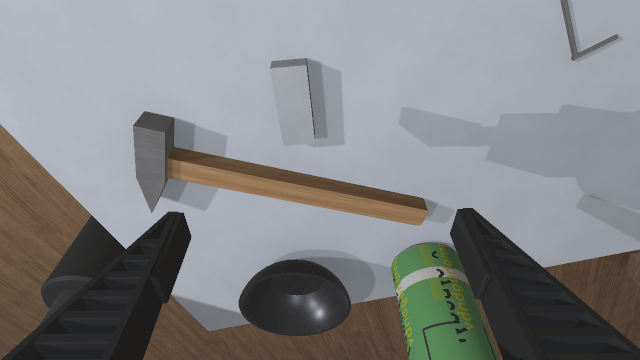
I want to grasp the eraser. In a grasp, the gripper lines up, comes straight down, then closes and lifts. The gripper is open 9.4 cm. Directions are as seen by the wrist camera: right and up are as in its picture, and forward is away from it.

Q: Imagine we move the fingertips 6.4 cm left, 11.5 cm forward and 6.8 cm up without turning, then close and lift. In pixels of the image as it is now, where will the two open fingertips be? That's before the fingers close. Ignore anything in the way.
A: (155, 101) and (294, 99)

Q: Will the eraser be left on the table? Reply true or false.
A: true
